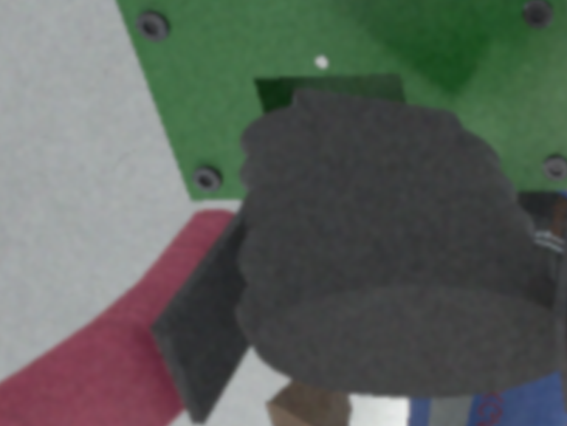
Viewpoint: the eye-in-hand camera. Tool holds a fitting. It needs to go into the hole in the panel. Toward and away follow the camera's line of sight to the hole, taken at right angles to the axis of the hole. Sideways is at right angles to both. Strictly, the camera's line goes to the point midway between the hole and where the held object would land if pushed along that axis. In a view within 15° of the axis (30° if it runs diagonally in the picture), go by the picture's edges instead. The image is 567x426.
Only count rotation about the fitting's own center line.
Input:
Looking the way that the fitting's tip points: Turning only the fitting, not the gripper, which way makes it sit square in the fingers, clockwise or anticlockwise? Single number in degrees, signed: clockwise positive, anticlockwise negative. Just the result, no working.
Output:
-20

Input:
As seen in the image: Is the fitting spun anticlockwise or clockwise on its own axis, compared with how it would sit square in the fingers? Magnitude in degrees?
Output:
20° clockwise

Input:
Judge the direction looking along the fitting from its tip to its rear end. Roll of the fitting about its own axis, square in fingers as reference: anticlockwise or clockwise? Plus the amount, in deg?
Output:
20° anticlockwise
